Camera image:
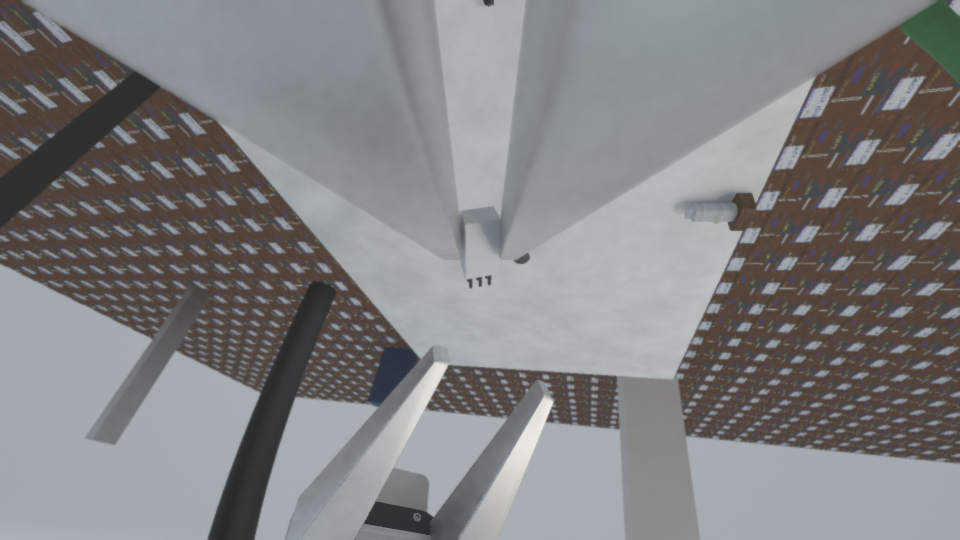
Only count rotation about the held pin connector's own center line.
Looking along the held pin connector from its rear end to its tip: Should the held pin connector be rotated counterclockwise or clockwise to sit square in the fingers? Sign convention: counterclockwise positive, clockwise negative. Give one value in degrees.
-15
